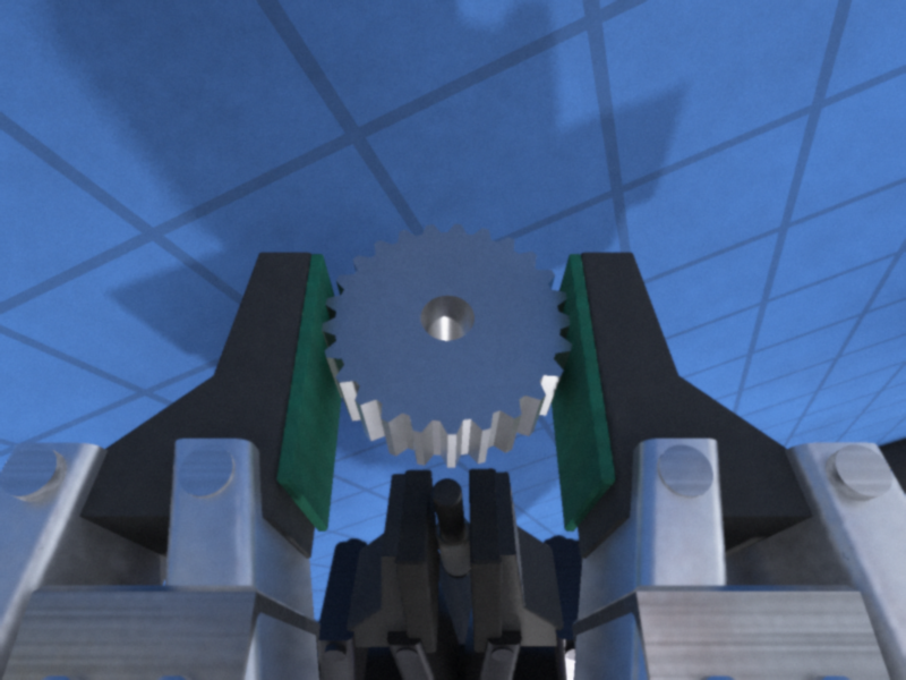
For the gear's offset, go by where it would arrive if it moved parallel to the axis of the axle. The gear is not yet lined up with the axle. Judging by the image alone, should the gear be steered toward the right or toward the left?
Toward the left

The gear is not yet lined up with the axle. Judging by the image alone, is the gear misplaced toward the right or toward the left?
Toward the right

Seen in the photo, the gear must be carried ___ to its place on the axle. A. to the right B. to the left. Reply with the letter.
B

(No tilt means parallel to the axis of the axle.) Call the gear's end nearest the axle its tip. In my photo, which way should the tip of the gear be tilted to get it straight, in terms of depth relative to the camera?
Toward the camera

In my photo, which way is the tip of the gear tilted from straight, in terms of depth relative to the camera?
Away from the camera

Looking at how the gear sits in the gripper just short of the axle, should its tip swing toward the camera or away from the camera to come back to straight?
Its tip should swing 3° toward the camera.

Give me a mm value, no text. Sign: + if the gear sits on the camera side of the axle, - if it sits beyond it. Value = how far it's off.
-2.0

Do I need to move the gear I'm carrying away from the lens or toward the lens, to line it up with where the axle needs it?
I need to move it toward the lens.

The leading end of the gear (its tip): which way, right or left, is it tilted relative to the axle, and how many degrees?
Left, 3°
